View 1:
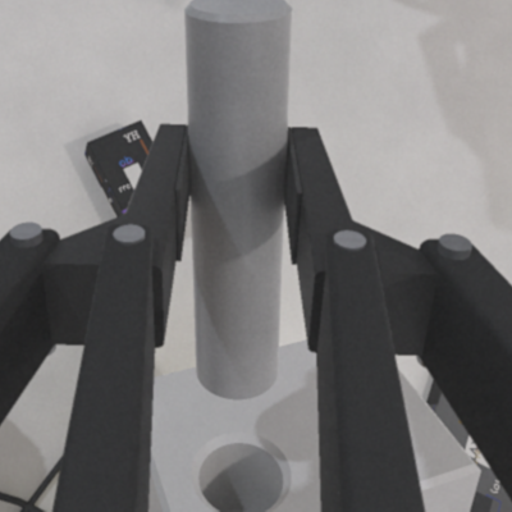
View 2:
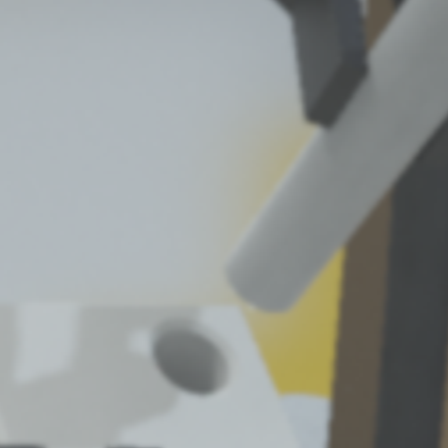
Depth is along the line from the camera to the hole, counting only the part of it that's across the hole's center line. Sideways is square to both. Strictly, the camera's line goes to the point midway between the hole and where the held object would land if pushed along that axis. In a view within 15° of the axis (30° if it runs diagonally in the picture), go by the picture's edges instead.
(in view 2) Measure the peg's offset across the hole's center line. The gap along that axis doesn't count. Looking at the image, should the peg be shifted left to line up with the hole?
Yes
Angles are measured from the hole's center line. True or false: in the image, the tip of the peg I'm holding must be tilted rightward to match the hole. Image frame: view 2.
True
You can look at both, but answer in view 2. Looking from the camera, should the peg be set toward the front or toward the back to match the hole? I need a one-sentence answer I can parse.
It should be set toward the back.
